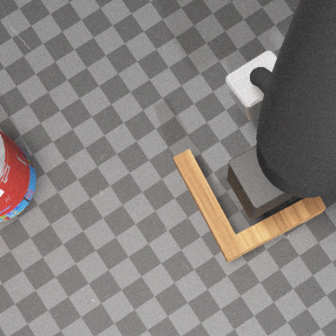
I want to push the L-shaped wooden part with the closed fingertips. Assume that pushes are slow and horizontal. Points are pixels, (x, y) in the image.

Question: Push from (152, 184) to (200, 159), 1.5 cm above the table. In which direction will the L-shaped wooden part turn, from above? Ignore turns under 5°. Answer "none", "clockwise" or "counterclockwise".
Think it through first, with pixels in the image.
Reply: In the image, it goes mostly right.
The center of mass is at (239, 214).
The push's line passes above the center of mass.
Pushing right, above the center of mass, turns it clockwise.
Answer: clockwise
